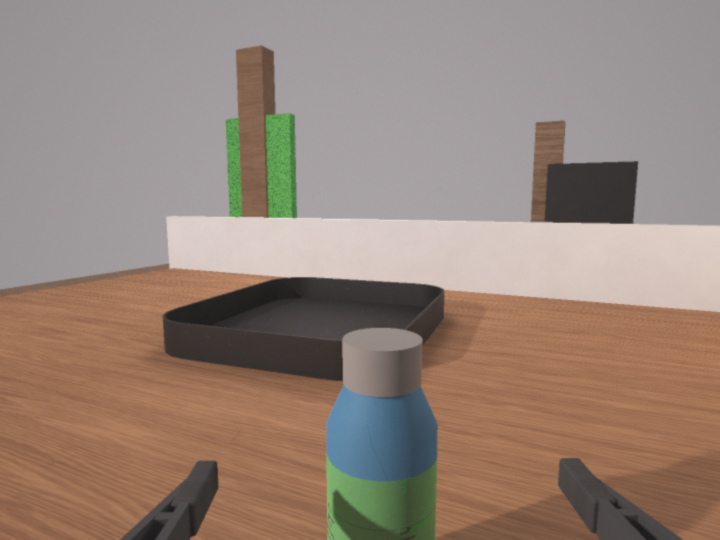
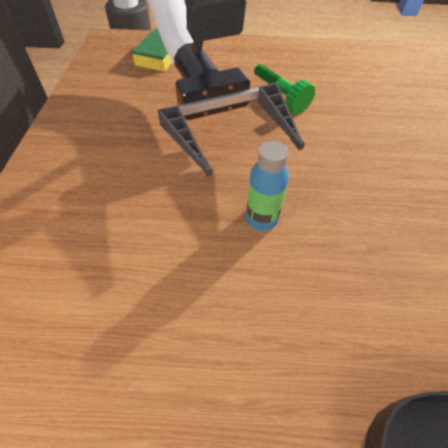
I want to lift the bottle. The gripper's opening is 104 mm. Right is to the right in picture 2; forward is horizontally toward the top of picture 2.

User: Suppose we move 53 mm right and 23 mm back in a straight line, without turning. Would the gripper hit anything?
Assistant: Yes
